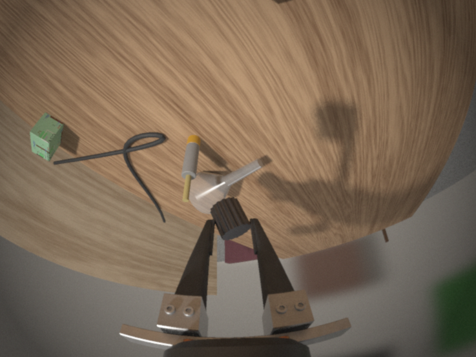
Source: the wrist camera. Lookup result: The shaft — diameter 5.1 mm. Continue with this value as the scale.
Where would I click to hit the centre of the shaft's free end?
[185, 200]

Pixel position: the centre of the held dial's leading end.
[224, 206]

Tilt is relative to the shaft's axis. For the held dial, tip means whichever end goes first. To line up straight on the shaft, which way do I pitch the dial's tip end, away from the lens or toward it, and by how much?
Toward the lens, 5.5°

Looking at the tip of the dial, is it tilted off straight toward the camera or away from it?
Away

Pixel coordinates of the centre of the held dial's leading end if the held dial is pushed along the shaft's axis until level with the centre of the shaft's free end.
[224, 201]

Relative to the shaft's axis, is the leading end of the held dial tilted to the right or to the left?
Left

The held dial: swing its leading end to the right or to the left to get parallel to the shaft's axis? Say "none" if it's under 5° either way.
Right

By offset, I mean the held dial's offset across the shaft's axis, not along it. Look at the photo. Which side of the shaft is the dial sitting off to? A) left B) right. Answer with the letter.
B

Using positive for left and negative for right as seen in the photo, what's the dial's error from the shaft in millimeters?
-30.6 mm

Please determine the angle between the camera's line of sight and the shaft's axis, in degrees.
62.0

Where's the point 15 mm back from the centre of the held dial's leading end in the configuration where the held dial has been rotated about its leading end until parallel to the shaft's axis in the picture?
[224, 224]

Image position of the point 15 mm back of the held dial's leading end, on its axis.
[232, 222]

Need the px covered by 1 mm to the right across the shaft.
1.2

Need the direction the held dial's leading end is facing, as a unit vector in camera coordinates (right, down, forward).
[-0.40, -0.71, 0.57]

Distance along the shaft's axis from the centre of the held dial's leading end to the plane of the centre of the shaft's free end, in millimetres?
4.6 mm
